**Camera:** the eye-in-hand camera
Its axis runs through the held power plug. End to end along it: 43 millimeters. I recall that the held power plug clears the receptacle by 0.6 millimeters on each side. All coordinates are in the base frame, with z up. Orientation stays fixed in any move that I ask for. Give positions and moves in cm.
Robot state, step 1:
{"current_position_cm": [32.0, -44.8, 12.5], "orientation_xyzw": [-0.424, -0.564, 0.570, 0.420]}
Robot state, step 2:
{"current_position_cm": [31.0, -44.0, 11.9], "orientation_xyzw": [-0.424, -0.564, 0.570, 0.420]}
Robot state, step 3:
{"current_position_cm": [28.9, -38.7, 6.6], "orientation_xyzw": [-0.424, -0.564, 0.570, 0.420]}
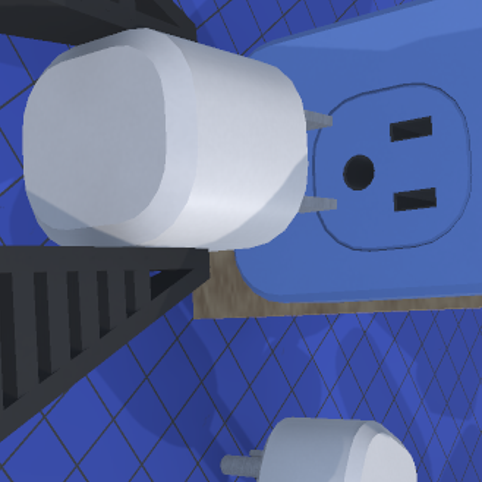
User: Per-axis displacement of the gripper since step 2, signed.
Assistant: [-2.1, 5.3, -5.3]
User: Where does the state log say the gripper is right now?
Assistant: [28.9, -38.7, 6.6]
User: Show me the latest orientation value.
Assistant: [-0.424, -0.564, 0.570, 0.420]
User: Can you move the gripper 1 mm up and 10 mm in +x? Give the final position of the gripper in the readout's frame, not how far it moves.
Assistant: [29.9, -38.7, 6.7]
